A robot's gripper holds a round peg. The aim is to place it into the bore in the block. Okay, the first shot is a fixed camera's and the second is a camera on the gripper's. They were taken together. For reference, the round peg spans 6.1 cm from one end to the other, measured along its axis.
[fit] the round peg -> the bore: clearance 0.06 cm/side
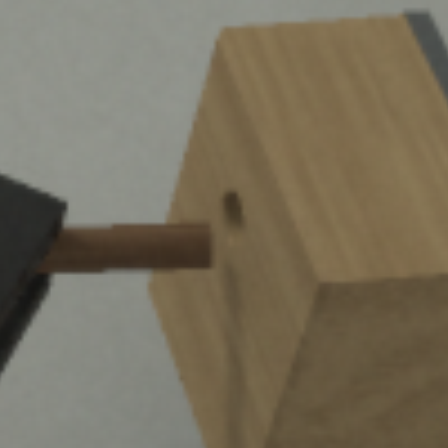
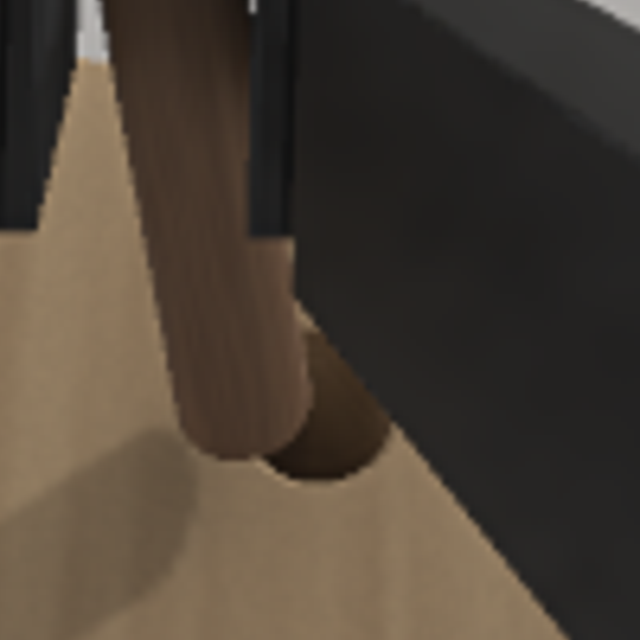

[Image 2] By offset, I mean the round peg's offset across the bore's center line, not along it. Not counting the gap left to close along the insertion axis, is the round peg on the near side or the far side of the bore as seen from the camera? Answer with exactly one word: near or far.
near
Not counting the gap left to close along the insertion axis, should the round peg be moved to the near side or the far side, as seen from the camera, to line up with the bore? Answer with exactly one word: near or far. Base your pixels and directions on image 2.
far
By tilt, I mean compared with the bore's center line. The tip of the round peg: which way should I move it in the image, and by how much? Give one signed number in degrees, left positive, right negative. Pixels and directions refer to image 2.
10°
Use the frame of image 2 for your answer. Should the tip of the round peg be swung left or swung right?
It should be swung left.
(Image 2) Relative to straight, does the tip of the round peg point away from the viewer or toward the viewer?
toward
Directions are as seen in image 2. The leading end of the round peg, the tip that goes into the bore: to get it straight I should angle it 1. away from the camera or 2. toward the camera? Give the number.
1
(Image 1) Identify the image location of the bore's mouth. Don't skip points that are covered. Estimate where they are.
[232, 218]
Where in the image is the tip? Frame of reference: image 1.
[210, 245]
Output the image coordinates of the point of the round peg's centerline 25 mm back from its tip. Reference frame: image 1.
[58, 250]
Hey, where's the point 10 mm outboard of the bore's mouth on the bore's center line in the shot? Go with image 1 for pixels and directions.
[174, 222]
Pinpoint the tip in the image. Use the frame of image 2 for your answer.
[243, 401]
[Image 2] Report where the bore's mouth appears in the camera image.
[316, 403]
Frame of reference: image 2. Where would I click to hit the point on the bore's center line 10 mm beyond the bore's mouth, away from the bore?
[325, 315]
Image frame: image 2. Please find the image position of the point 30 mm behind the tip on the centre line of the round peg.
[176, 16]
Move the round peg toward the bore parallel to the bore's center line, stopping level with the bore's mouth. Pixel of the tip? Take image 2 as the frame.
[241, 430]
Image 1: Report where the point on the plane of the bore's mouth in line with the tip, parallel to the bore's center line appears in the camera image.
[230, 243]
